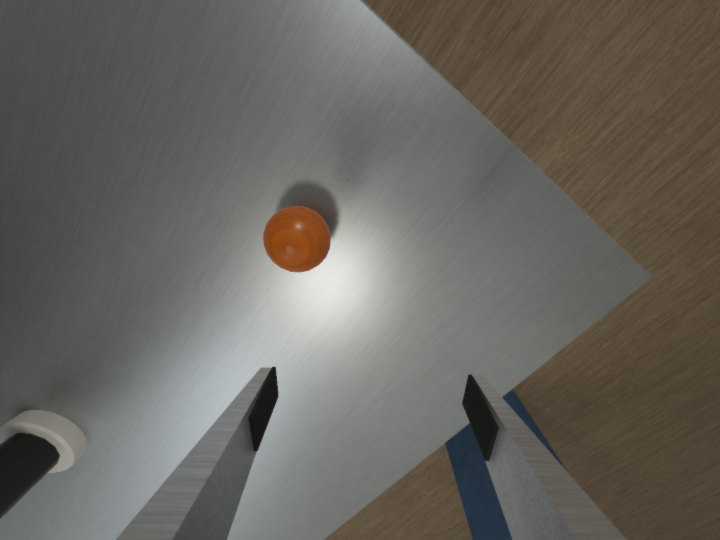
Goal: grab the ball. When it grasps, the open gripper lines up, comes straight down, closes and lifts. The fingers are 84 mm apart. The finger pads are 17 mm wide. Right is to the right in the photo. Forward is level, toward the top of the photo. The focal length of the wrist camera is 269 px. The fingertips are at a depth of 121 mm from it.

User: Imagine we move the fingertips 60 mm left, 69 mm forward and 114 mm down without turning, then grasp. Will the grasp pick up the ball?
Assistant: No.
